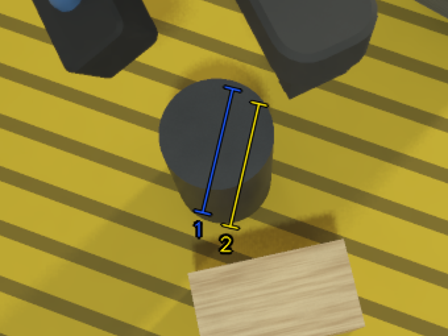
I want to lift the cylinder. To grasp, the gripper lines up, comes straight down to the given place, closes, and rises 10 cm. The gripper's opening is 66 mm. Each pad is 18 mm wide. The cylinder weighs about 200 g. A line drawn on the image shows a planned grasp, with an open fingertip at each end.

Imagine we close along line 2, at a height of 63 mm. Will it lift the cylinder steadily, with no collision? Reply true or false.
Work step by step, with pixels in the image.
Open fingertips: (230, 226) and (258, 103)
Way in: clear.
The fingers overlap it by 28 mm from their tips.
Width at the pads: 53 mm
Once gripped, the pads press on it about 15° from head-on.
Weight: about 200 g
Center of mass: (220, 157), 15 mm horizontally from the middle of where it's gripped
The pads can hold that.
Answer: true
